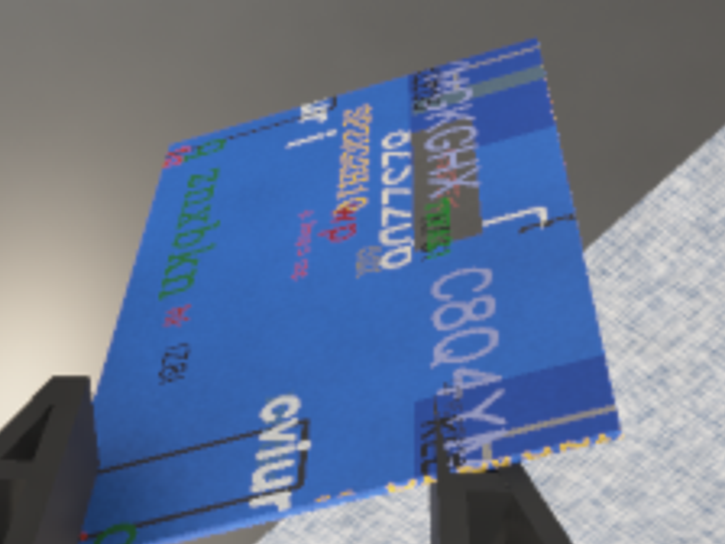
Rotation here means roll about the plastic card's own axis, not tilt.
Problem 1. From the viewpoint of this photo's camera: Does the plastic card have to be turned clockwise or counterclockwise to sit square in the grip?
clockwise
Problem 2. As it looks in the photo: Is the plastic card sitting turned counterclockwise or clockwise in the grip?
counterclockwise
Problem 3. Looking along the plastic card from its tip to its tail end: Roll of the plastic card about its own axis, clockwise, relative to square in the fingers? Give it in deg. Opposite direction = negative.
18.8
